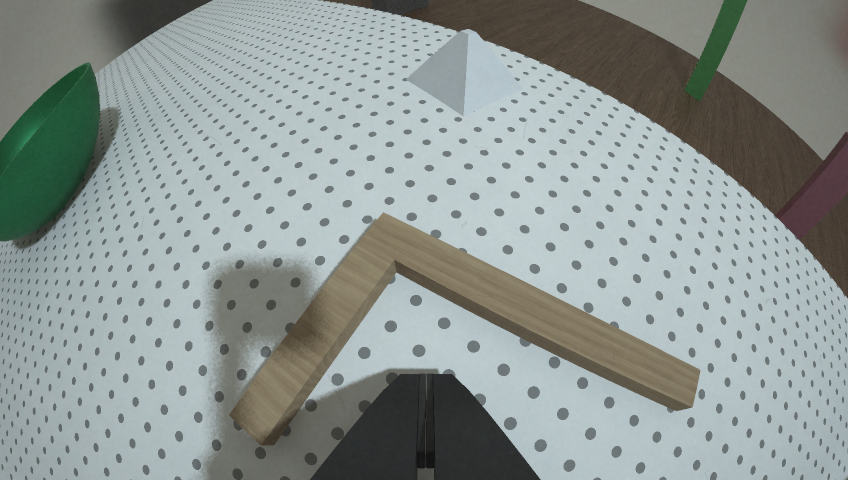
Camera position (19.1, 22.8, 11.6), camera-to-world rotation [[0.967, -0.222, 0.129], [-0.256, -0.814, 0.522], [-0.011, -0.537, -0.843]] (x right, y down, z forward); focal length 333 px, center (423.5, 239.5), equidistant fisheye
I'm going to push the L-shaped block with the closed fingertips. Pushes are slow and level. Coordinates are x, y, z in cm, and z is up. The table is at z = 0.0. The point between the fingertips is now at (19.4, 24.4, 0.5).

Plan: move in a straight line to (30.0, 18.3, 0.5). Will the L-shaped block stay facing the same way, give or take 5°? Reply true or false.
true
